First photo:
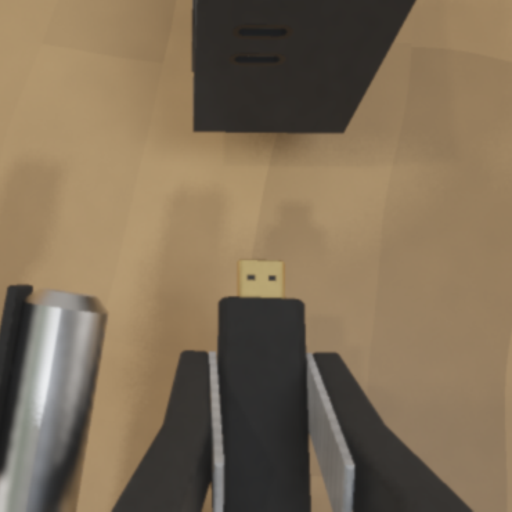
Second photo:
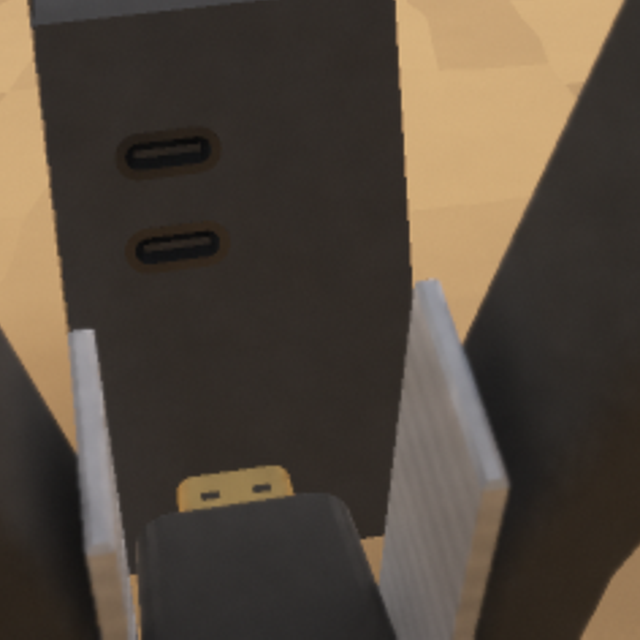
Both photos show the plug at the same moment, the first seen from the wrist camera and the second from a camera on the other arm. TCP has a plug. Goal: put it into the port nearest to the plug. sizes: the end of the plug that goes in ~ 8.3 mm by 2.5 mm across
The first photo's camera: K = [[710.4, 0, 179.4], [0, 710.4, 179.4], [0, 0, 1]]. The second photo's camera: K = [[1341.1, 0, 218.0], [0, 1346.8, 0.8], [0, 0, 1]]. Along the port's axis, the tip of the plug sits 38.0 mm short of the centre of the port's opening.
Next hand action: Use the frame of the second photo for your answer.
Swing the plug's tail end 4 degrees further from the camera, pivoting on its tip. Move the plug 3 mm nearer to the camera. Then guide it straight in.
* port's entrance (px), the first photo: (257, 59)
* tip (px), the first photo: (260, 261)
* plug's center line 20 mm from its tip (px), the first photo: (261, 378)
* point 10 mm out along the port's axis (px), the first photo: (258, 107)
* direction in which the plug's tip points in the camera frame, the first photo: [0.04, -0.92, 0.39]
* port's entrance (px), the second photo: (177, 247)
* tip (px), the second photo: (233, 485)
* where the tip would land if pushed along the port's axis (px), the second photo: (182, 279)
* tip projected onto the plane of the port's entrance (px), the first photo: (256, 67)
